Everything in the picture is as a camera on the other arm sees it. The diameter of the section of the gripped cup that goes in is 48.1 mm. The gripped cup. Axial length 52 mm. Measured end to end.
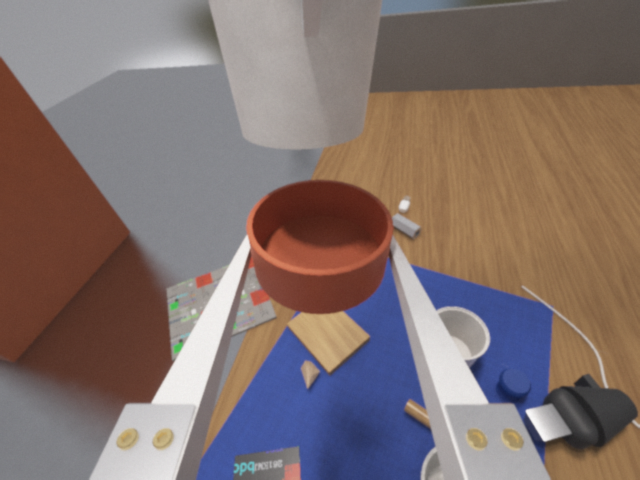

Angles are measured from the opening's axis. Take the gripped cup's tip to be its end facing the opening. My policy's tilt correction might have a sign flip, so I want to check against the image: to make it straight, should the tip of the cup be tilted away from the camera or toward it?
The tip should be tilted away from the camera.
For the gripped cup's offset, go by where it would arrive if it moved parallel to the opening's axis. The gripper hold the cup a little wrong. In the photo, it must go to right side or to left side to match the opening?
Right side
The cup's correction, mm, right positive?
6.1 mm
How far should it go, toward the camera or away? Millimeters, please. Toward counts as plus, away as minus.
+21.4 mm
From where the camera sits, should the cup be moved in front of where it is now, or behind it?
in front
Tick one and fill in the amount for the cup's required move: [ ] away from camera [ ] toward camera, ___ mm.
Toward camera, 21.4 mm
